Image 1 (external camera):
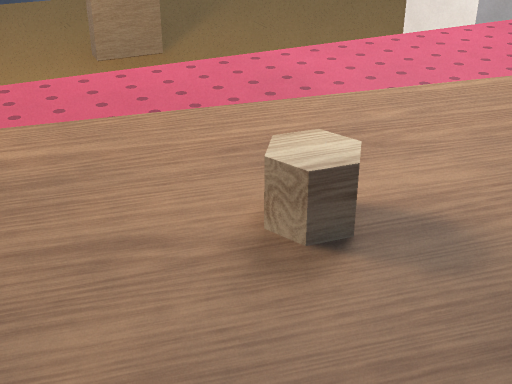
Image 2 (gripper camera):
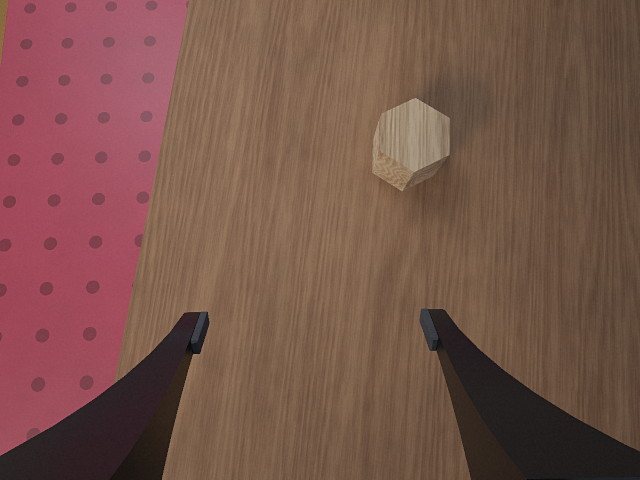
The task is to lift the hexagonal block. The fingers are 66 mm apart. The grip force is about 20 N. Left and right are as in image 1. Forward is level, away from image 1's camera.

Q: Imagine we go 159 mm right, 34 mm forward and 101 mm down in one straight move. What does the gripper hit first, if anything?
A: Nothing
